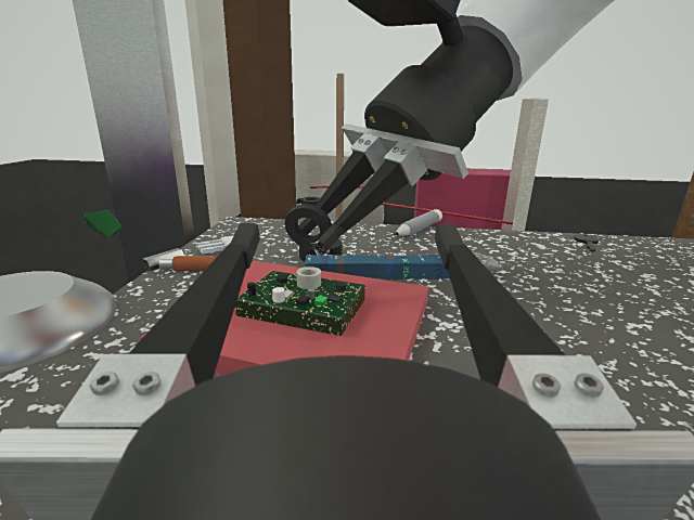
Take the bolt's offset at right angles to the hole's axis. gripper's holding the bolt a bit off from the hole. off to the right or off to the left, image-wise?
to the right
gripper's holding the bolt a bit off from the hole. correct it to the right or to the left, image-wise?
to the left
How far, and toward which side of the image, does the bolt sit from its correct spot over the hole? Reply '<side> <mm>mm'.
right 11mm
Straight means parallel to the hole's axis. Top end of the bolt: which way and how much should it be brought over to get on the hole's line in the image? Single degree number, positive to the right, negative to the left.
26.8°
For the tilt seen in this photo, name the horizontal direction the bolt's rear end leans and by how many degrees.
Left, 26.8°
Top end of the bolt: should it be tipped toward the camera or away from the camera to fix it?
away
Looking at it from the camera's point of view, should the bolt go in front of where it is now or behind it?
front
